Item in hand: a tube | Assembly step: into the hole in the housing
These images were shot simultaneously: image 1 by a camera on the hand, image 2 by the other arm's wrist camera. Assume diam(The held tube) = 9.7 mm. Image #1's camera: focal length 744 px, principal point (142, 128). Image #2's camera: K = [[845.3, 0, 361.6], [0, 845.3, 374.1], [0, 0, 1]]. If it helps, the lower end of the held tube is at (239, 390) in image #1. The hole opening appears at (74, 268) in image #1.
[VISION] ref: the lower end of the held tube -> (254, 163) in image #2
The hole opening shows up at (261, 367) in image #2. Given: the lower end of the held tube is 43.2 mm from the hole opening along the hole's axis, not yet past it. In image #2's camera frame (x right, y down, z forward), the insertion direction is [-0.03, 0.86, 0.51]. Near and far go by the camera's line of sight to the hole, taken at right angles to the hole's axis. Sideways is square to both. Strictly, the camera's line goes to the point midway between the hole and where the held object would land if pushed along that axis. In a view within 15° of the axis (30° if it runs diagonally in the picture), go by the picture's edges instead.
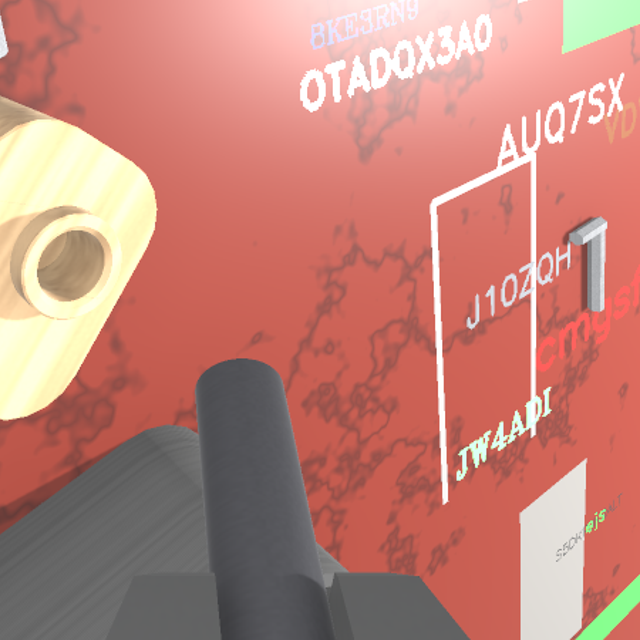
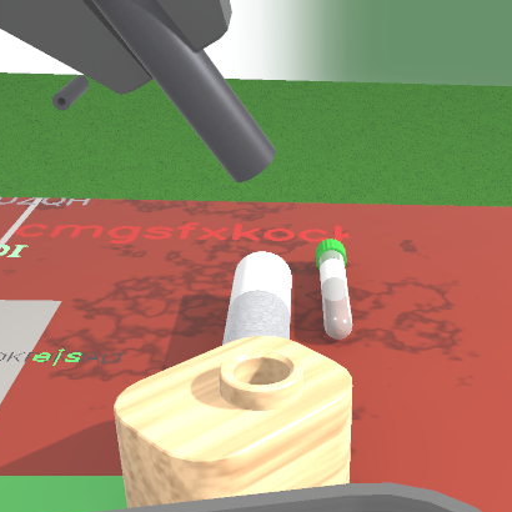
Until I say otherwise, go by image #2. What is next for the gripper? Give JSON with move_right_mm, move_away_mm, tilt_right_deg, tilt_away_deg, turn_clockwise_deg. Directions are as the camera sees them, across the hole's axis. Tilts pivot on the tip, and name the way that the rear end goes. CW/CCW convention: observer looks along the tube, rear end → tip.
{"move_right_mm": 0.2, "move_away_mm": -1.4, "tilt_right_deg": 33, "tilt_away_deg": 11, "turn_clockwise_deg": 0}
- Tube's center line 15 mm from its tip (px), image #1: (257, 519)
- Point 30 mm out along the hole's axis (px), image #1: (177, 348)
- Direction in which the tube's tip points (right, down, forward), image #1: [0.00, -0.49, 0.87]
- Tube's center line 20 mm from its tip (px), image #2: (187, 75)
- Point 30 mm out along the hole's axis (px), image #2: (257, 233)
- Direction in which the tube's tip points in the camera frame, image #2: [0.49, 0.61, 0.62]
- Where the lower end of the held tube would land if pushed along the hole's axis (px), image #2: (260, 364)
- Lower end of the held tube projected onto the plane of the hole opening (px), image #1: (71, 261)
